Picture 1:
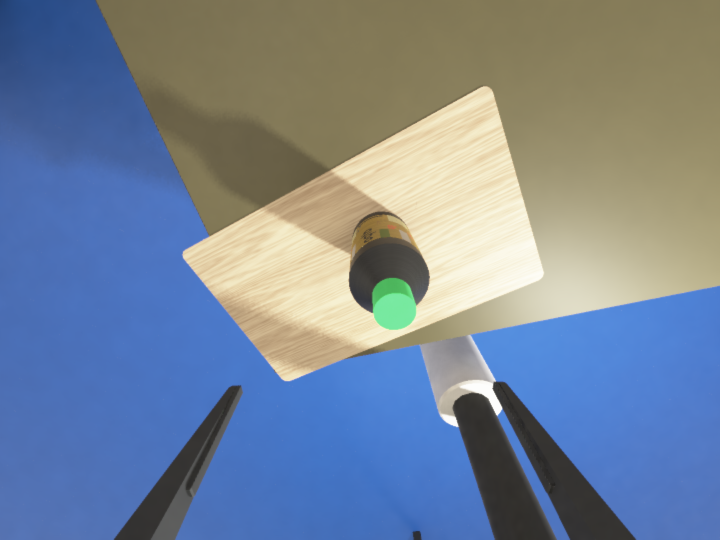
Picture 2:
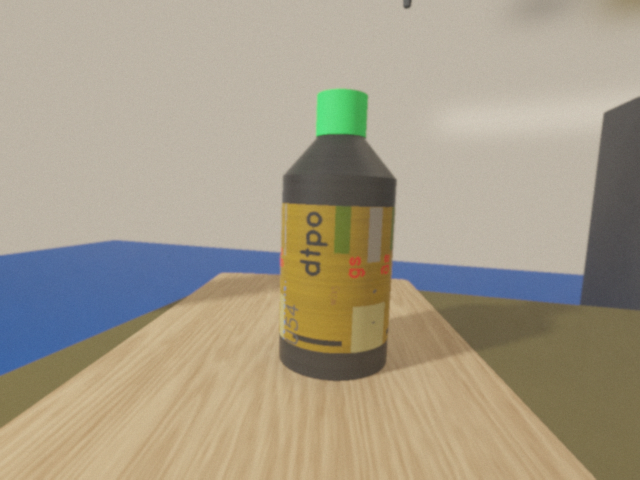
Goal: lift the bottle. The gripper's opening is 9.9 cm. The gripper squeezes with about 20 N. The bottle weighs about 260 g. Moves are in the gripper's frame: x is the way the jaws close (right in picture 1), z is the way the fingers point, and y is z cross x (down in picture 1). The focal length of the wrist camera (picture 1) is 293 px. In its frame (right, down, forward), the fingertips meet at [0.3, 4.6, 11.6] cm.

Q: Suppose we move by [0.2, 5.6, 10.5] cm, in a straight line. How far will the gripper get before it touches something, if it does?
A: All the way
